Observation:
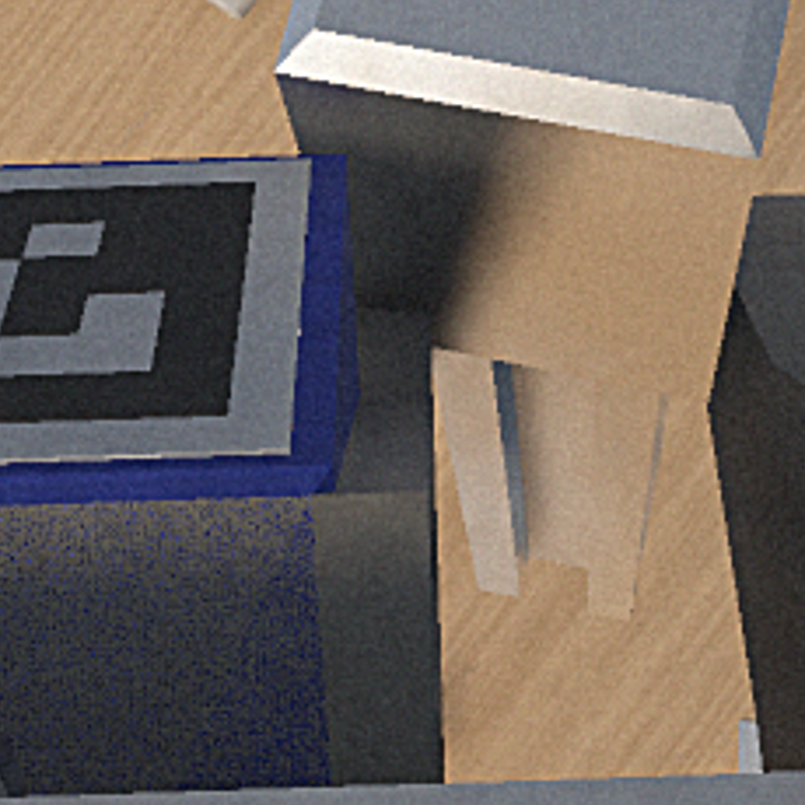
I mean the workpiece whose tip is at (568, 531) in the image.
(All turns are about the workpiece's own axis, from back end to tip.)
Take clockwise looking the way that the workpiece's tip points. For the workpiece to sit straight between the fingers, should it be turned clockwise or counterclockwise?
counterclockwise
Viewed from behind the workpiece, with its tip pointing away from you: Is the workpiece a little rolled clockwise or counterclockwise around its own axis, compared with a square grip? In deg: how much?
14° clockwise
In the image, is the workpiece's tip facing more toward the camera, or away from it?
away
